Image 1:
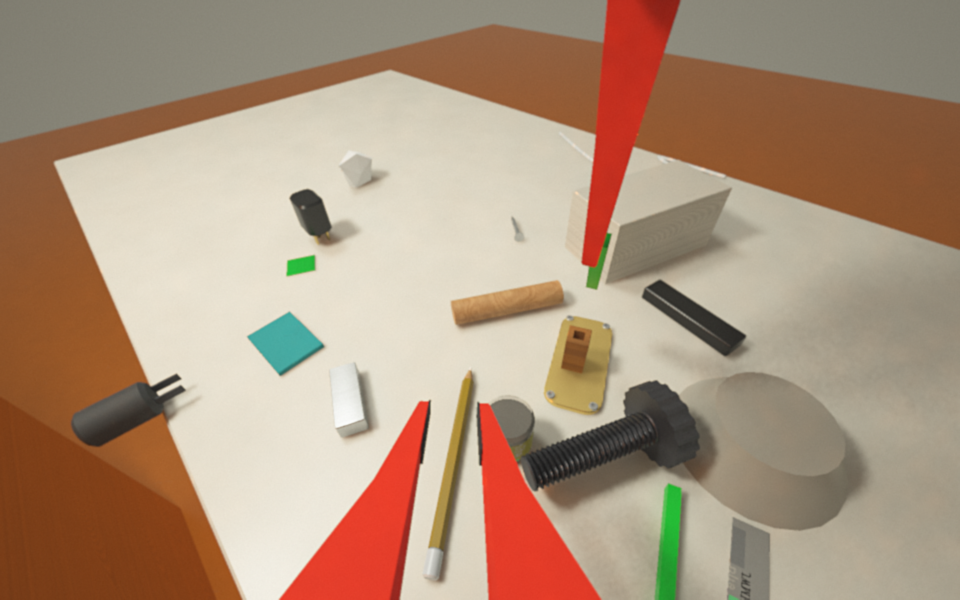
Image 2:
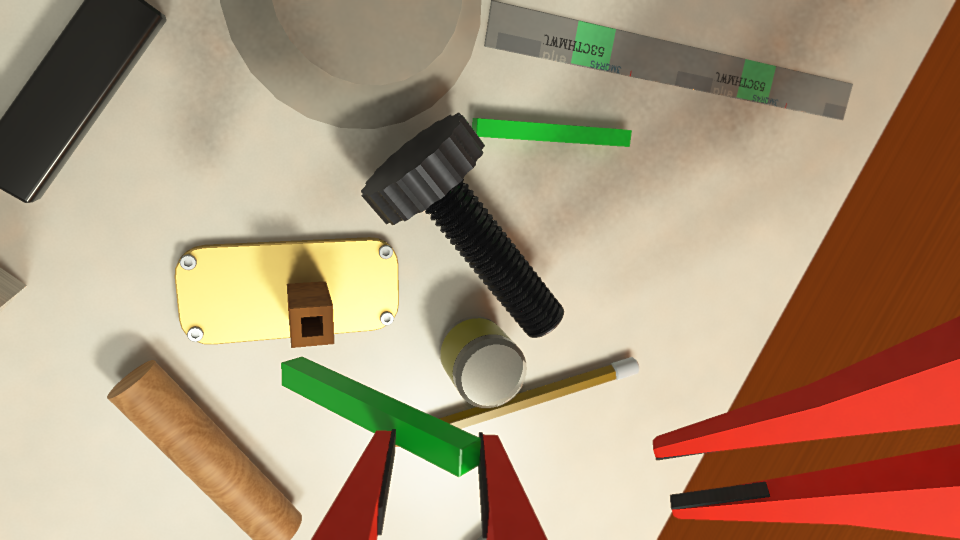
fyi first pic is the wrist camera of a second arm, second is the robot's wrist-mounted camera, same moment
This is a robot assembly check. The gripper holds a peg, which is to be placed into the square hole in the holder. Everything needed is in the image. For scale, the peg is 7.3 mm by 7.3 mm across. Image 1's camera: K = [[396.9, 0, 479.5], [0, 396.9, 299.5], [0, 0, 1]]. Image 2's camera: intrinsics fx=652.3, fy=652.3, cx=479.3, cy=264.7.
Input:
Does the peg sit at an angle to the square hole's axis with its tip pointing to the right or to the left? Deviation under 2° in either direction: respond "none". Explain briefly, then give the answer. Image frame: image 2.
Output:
Tip at [291, 370]
50 mm back along its center line: [407, 427]
If it were straight, that would be at [298, 457]
The difference has a component of 114.2 px to the right
At about 4.26 px/mm, that's 114.2 / 4.26 = 26.8 mm
Its rear end leans asin(26.8 / 50) = 32° that way, so its tip points to the left
So: Left
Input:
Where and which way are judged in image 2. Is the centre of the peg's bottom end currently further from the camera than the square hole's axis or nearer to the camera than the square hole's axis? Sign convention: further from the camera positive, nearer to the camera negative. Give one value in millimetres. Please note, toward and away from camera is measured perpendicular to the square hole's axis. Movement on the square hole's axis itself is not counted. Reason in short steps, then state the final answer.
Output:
Image 2: tip at [291, 370], square hole at [312, 326]
Image 1: tip at [592, 283], square hole at [579, 335]
Let g be the gap along the axis, d the offset away from image 2's camera, and s the offset to the right in image 2
s ≈ -8.3 mm
In image 2 it looks 11.7 mm out along the axis: 0.34 g + 0.94 d + 0.05 s = 11.7
In image 1 it looks 33.1 mm out along the axis: 0.67 g - 0.05 d - 0.74 s = 33.1
Solving: g = 40.1 mm, d = -1.6 mm
So: -1.6
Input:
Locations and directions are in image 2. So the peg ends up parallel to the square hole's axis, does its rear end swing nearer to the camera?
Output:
Yes
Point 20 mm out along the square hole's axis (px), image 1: [583, 314]
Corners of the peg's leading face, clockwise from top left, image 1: [588, 276], [600, 279], [597, 290], [585, 287]
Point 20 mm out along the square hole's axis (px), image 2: [315, 346]
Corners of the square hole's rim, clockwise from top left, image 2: [300, 317], [322, 315], [323, 335], [301, 337]
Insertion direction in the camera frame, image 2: [-0.30, -0.25, 0.92]
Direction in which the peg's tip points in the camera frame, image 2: [-0.76, -0.19, 0.62]
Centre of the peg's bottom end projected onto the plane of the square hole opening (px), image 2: [287, 325]
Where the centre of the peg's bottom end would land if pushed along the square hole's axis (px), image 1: [583, 326]
